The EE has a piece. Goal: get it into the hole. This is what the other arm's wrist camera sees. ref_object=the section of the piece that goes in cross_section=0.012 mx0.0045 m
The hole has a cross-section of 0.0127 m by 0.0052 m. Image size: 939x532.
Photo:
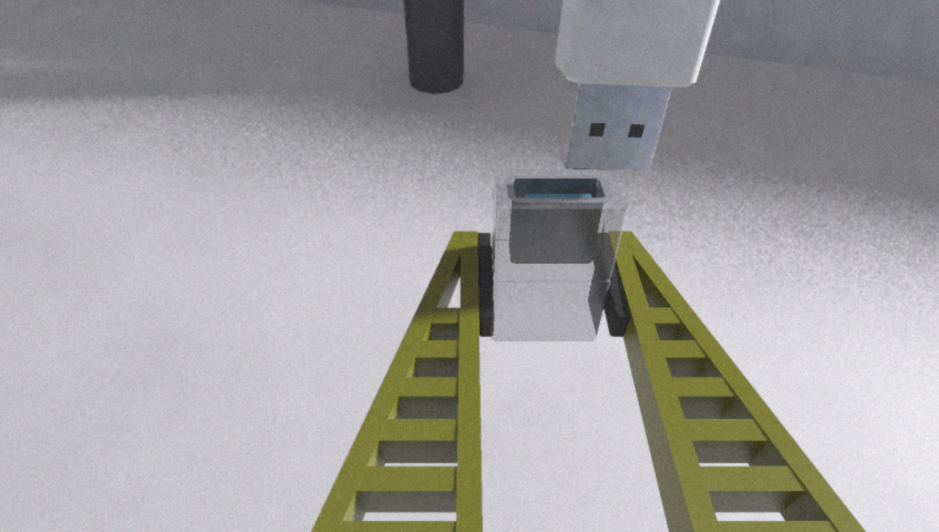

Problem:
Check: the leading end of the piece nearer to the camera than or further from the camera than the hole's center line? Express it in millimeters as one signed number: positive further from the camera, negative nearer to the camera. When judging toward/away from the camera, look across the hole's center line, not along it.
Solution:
2.1

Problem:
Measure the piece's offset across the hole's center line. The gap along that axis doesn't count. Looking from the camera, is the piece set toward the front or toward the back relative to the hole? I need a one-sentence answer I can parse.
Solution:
It is set toward the back.

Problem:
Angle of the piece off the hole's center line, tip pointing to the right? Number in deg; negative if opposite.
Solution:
-2

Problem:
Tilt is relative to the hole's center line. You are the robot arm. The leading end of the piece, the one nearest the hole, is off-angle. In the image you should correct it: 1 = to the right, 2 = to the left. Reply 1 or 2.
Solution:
1

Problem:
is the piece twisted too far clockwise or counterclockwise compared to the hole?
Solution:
counterclockwise

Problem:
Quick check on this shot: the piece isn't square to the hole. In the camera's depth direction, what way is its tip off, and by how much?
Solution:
Toward the camera, 7°

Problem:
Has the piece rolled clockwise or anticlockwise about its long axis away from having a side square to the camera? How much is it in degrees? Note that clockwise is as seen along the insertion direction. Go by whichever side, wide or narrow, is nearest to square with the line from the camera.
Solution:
20 deg anticlockwise
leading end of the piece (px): (603, 164)
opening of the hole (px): (557, 188)
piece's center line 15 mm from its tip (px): (627, 51)
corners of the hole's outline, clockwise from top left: (512, 178), (598, 178), (605, 198), (514, 198)
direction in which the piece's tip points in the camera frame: [-0.05, 0.82, 0.57]
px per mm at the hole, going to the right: 7.0
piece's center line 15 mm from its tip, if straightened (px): (623, 54)
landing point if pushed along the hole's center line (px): (599, 185)
